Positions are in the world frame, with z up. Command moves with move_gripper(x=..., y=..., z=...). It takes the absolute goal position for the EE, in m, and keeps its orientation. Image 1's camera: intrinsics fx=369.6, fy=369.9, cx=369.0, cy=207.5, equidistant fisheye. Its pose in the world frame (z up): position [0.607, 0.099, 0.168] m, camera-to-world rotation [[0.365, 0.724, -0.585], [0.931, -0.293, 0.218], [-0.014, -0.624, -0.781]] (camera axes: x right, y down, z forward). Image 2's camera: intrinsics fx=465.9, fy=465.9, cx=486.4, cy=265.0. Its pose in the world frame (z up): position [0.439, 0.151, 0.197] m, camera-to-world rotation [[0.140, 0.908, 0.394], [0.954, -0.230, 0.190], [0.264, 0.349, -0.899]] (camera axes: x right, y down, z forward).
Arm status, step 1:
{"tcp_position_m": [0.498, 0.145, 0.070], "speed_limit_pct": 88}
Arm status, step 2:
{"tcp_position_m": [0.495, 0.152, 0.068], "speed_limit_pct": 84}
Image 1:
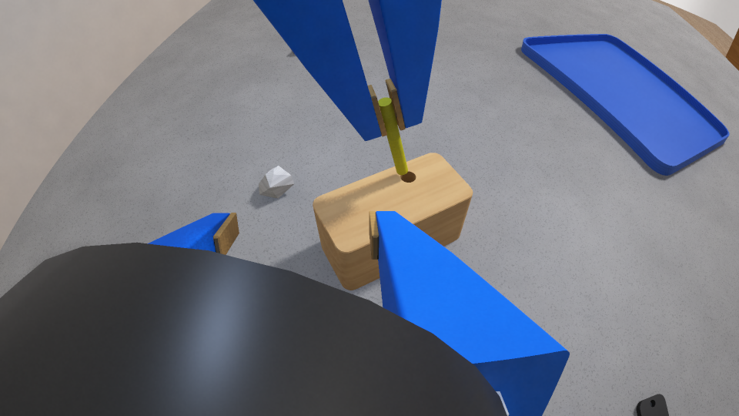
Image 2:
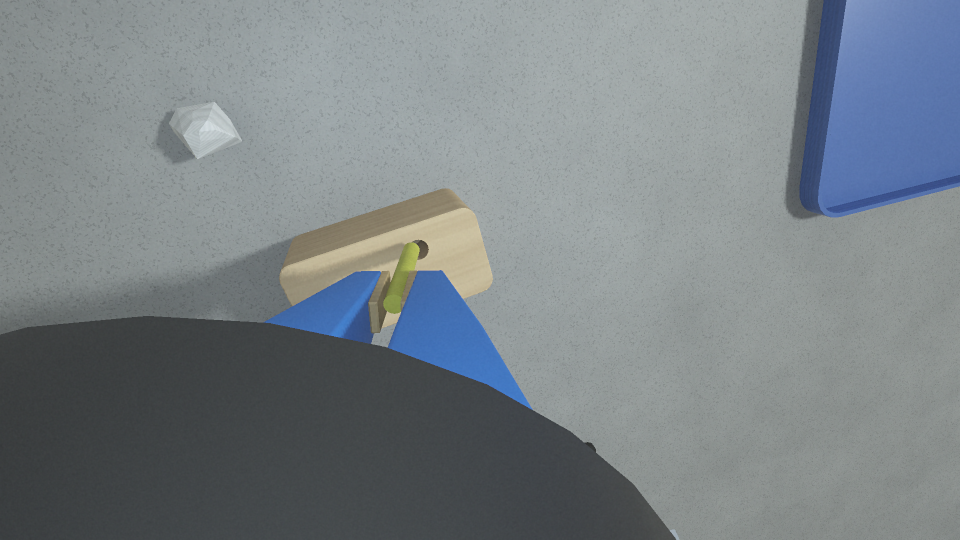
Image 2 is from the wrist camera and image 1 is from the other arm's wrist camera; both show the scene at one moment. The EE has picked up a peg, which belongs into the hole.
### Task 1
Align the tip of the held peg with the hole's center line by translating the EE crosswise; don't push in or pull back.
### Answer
move_gripper(x=0.497, y=0.155, z=0.068)
